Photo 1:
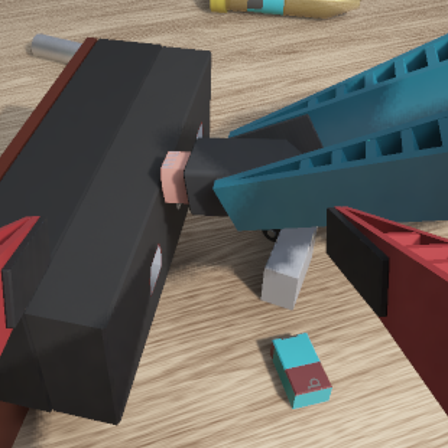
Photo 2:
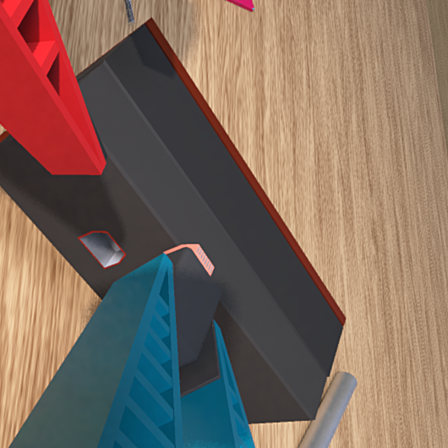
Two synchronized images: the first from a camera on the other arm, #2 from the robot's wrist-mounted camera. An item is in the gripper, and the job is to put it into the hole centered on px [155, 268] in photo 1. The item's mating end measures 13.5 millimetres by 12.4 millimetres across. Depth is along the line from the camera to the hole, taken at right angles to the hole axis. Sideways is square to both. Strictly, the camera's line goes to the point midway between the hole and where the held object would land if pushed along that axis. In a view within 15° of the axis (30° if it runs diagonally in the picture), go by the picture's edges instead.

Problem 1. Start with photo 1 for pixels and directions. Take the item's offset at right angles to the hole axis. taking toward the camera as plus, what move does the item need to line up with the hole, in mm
-11.2 mm
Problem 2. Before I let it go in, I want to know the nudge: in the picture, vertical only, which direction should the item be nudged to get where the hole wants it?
Down
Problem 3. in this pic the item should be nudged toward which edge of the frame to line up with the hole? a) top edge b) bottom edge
b
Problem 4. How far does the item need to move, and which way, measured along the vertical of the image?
31.4 mm toward the bottom
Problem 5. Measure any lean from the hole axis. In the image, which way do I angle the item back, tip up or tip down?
Tip up
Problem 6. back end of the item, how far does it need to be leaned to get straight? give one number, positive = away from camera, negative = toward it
+7°
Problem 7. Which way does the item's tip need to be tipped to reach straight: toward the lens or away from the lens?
Toward the lens, by 7°.
